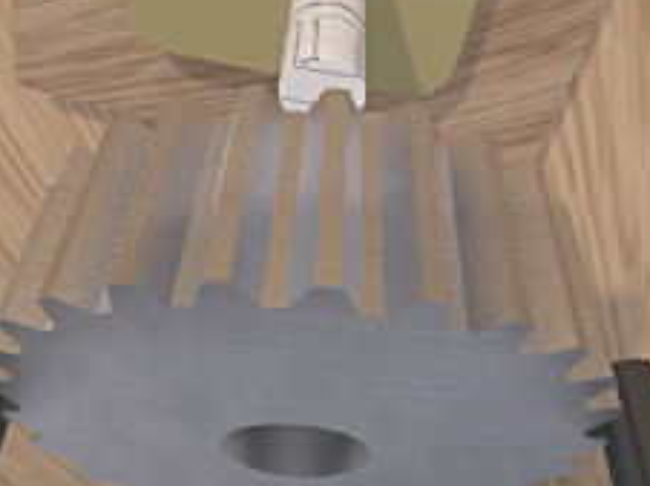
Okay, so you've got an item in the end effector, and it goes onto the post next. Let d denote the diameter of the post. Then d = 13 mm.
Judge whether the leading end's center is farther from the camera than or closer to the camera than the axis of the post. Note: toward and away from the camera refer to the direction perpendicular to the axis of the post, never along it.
closer

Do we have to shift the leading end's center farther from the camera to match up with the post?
yes
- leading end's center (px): (307, 283)
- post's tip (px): (322, 94)
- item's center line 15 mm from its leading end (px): (299, 397)
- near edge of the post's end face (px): (324, 60)
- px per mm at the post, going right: 6.8
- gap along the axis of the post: 36.1 mm
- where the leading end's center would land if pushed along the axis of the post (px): (321, 86)
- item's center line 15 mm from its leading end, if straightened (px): (299, 397)
